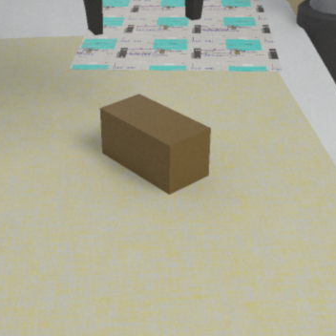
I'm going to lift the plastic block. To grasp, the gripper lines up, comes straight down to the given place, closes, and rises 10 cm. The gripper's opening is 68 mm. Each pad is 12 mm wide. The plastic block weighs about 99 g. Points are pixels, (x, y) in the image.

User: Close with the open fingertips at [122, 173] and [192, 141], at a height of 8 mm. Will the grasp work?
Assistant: Yes.
